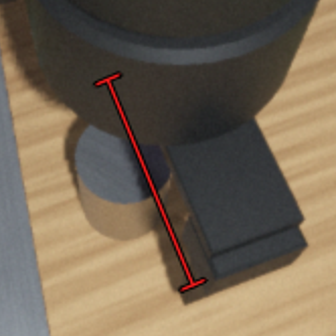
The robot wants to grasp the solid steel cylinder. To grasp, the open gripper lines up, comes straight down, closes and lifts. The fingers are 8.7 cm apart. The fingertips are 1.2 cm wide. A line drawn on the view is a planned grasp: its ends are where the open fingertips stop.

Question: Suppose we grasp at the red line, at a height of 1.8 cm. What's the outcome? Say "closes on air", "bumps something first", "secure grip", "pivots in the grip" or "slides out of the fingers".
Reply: secure grip
